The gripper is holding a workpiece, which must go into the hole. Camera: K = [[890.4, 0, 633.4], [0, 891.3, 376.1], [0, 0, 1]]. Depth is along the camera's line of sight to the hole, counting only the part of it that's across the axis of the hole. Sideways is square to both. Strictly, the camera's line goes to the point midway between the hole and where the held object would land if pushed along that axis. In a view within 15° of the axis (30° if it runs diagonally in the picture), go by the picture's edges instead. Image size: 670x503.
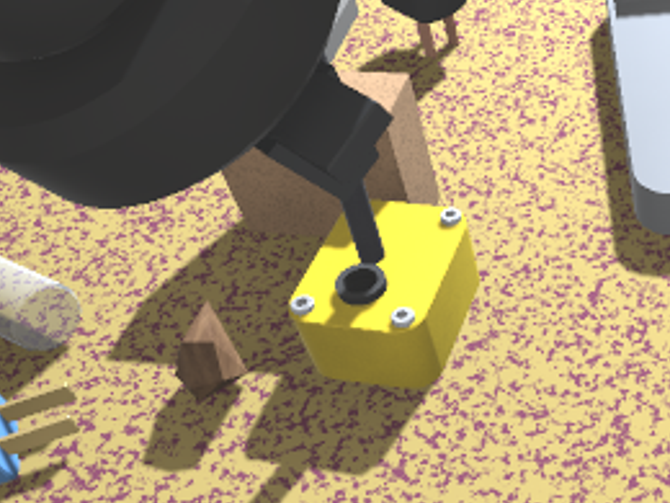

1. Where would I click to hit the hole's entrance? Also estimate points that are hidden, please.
(360, 280)

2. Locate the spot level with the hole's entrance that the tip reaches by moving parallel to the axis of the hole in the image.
(376, 267)

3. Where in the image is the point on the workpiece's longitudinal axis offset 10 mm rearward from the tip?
(363, 228)

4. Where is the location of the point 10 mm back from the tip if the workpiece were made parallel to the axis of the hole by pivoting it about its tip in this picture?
(363, 229)

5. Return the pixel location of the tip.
(372, 256)

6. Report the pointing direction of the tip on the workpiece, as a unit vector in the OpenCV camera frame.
[0.03, 0.69, 0.73]

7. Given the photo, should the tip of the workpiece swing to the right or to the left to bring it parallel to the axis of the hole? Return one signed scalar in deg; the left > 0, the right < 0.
-2

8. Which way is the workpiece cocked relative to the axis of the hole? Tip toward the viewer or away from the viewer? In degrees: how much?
4 deg toward

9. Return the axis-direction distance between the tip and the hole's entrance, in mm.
5

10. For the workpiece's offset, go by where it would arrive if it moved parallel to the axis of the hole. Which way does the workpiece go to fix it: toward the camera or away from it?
Toward the camera, 3 mm.

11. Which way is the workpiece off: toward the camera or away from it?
Away from the camera, 3 mm.
